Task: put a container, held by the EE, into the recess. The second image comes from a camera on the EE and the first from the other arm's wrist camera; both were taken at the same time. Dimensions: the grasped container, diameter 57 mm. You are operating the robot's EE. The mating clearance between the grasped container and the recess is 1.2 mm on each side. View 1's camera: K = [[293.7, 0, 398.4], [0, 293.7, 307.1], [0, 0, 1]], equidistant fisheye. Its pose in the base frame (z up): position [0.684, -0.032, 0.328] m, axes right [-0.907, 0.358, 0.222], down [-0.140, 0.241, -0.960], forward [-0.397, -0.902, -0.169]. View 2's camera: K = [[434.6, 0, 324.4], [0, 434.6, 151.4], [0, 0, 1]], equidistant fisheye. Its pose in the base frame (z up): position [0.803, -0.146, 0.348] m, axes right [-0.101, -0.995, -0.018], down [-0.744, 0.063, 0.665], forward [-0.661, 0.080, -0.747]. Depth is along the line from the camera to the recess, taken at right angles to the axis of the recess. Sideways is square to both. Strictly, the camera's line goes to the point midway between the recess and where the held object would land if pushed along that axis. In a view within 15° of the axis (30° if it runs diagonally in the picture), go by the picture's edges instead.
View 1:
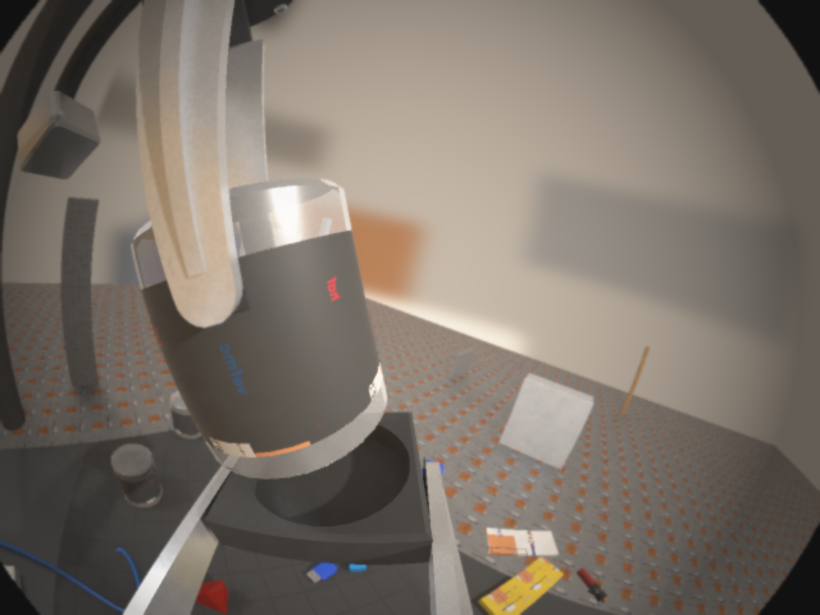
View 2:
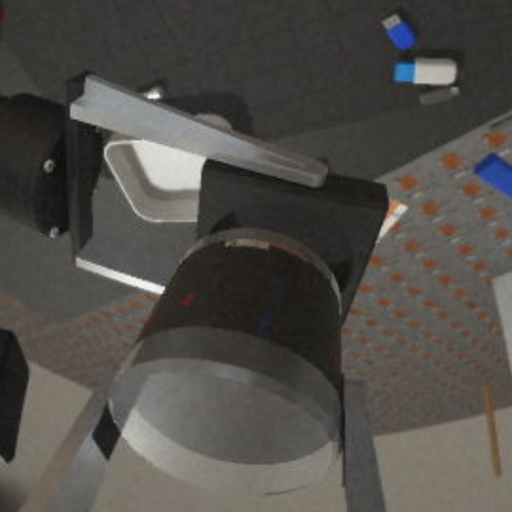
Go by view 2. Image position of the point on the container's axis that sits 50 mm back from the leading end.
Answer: (227, 412)
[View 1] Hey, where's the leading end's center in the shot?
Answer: (296, 414)
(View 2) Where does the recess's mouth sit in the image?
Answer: (278, 264)
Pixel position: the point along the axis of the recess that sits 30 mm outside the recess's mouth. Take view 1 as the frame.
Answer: (314, 390)
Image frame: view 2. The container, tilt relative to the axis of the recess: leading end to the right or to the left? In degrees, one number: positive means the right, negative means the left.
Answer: 3
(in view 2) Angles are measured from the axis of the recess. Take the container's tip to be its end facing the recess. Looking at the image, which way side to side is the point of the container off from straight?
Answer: Right
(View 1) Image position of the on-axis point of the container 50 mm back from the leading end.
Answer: (244, 250)
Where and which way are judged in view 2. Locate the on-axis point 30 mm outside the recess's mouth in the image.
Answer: (270, 322)
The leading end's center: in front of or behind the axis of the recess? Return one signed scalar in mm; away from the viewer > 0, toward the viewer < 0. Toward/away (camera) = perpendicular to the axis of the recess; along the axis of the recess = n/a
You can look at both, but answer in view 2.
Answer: -5.5
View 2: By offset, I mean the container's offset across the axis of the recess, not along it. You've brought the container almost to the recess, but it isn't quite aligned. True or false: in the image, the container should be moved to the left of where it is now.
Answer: False
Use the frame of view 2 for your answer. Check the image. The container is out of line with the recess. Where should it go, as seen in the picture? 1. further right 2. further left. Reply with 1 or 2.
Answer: 1
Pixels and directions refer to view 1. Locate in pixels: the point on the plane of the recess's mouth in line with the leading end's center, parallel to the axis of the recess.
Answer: (309, 471)
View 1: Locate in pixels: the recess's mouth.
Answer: (327, 461)
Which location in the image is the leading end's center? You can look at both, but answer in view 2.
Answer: (256, 298)
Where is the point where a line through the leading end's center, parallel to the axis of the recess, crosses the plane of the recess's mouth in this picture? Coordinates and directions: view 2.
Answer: (264, 251)
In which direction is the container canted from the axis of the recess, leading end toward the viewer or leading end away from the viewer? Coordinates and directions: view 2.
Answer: away
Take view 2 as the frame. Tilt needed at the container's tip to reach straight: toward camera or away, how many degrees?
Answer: Toward, 9°
